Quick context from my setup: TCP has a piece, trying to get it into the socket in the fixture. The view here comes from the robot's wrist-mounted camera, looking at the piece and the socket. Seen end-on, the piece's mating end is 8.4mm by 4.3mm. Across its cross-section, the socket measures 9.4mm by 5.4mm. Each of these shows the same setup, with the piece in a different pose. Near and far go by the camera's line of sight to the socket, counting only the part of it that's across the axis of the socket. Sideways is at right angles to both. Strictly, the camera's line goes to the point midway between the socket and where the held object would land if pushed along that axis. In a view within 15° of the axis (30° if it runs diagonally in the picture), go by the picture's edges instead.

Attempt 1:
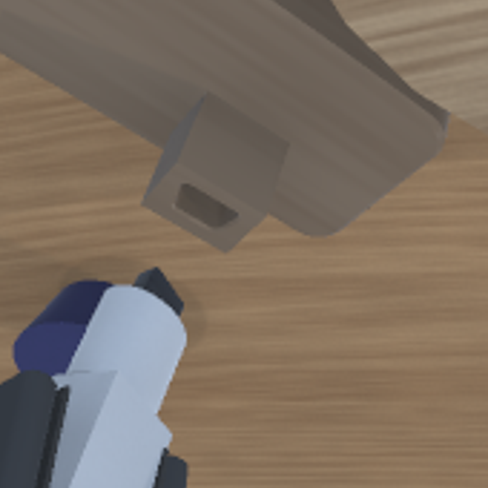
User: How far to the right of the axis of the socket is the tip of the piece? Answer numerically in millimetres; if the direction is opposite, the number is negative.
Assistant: -2.0
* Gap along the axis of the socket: 9.8 mm

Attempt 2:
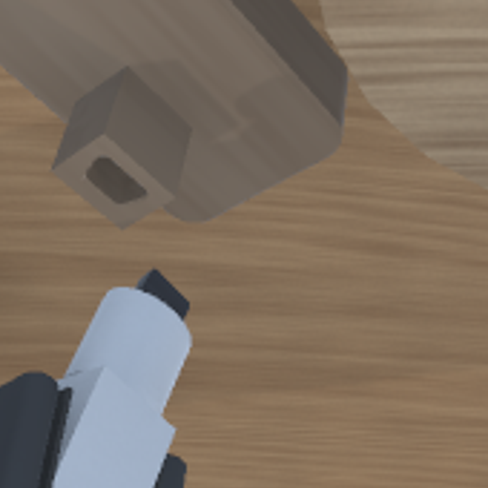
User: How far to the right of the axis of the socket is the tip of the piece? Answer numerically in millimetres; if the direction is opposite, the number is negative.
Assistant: 10.6
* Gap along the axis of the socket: 11.3 mm

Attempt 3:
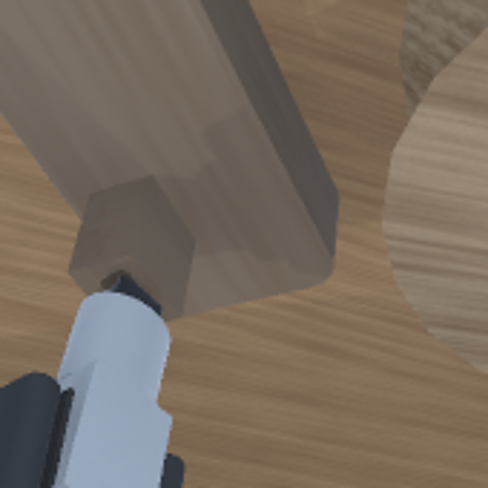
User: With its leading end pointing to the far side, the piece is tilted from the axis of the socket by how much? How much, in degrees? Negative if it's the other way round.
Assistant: 5
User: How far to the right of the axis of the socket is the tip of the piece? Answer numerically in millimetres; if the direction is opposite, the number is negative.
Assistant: 1.3
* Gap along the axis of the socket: 0.6 mm

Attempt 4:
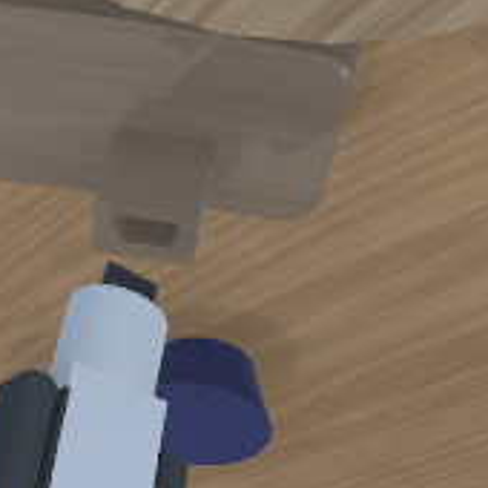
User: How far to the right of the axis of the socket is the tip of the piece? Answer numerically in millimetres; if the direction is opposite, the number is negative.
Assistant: -0.8
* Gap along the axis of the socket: 6.4 mm

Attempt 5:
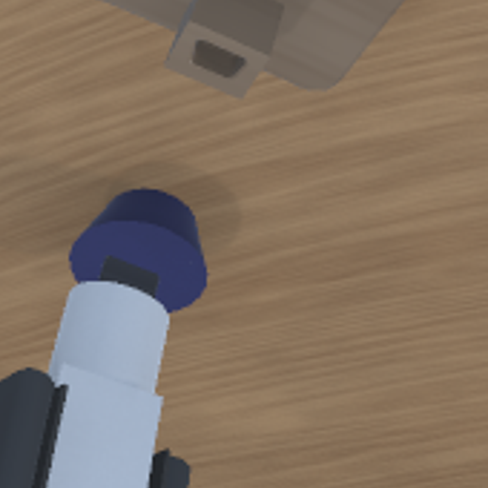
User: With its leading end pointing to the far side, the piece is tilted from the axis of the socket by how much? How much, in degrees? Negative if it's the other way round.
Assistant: -4
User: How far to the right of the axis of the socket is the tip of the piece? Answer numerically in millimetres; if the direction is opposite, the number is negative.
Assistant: -3.7
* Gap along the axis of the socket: 45.7 mm

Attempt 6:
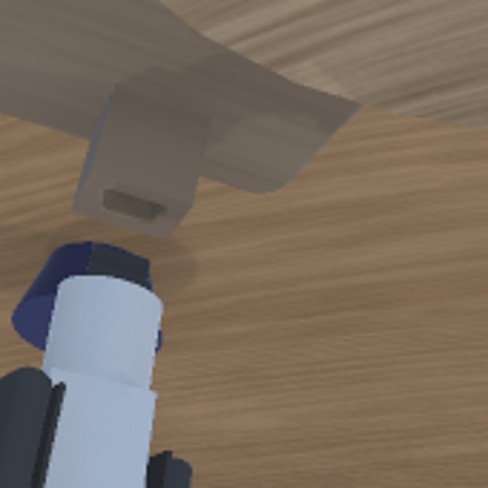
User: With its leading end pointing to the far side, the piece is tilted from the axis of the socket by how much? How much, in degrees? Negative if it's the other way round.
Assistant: 0
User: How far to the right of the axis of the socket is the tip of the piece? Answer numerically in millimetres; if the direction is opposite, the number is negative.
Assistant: -0.1
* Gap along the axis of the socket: 7.8 mm

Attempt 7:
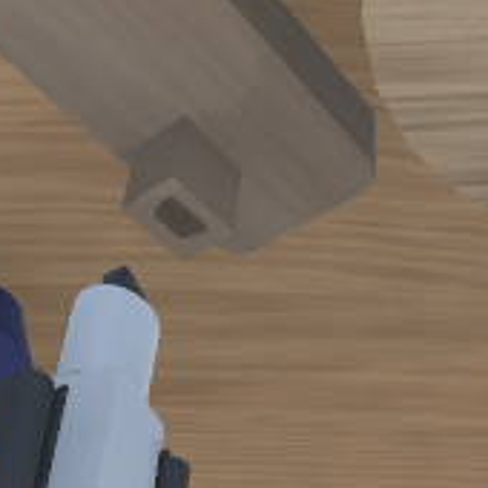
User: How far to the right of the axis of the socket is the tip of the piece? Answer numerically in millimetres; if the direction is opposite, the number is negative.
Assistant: -6.2
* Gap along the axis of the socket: 19.5 mm

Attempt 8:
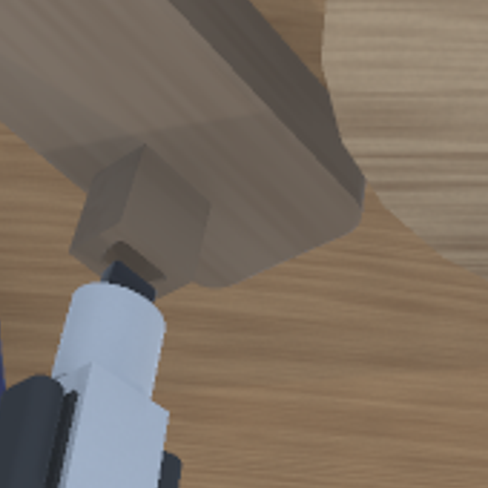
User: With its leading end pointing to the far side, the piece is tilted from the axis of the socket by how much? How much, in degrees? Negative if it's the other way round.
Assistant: 0
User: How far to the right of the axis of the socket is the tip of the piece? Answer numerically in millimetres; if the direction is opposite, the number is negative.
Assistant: 0.0
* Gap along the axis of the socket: 2.3 mm
